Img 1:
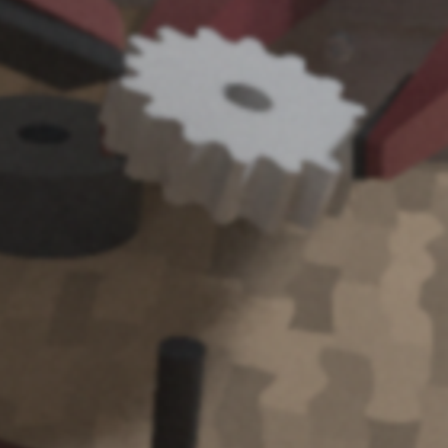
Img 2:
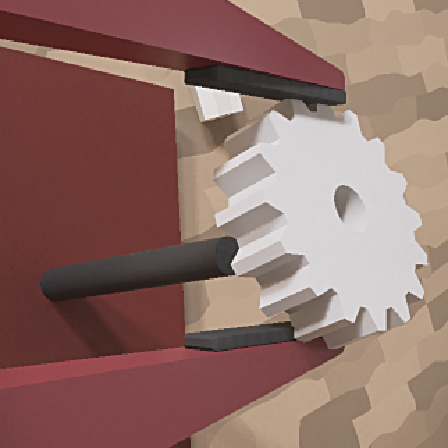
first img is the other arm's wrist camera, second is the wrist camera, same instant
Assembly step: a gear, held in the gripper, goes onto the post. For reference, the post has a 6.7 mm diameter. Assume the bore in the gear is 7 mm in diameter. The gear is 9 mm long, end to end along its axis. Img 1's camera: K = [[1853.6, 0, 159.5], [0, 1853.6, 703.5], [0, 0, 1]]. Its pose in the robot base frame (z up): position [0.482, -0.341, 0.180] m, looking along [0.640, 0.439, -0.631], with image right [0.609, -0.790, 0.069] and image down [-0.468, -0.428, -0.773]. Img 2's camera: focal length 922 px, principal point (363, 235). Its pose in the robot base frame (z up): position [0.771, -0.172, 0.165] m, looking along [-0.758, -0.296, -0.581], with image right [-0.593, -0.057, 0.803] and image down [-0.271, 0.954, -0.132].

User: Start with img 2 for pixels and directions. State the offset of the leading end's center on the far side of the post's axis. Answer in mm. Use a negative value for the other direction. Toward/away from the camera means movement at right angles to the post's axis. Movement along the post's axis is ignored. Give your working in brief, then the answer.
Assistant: Img 2: leading end at (304, 231), post at (229, 255)
Img 1: leading end at (226, 157), post at (182, 347)
Let g be the gap along the axis, d the offset away from img 2's camera, and s the offset downward in img 2
s ≈ -1.8 mm
In img 2 it looks 10.9 mm out along the axis: 0.72 g + 0.69 d + 0.01 s = 10.9
In img 1 it looks 24.9 mm out along the axis: 0.88 g - 0.46 d + 0.11 s = 24.9
Solving: g = 23.8 mm, d = -9.0 mm
Final answer: -9.0
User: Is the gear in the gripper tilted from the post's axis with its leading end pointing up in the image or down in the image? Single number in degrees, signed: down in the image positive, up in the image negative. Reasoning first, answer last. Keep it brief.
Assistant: Leading end at (304, 231)
10 mm back along its center line: (358, 205)
If it were straight, that would be at (361, 221)
The difference has a component of 16.5 px up in the image
At about 7.35 px/mm, that's 16.5 / 7.35 = 2.2 mm
Its tail end leans asin(2.2 / 10) = 13° that way, so its leading end points down in the image
Final answer: +13
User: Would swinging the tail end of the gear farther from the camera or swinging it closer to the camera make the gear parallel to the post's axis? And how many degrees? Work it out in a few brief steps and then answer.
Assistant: Leading end at (304, 231)
10 mm back along its center line: (358, 205)
If it were straight, that would be at (361, 221)
The difference has a component of 1.3 px farther from the camera
At about 4.27 px/mm, that's 1.3 / 4.27 = 0.3 mm
Its tail end leans asin(0.3 / 10) = 2° that way, so its leading end points closer to the camera
Final answer: 2° closer
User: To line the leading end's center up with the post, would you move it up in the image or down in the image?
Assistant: Down
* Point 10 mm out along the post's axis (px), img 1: (187, 280)
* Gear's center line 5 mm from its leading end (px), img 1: (238, 123)
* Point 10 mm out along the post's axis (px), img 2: (275, 248)
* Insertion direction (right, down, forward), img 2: [-0.80, 0.13, 0.58]
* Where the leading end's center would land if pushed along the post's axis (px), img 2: (188, 251)
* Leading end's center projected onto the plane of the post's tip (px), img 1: (211, 321)
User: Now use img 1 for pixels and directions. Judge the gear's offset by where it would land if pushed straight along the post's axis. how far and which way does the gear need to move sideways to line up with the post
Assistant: 3.7 mm left
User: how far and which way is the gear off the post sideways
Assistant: 3.7 mm right
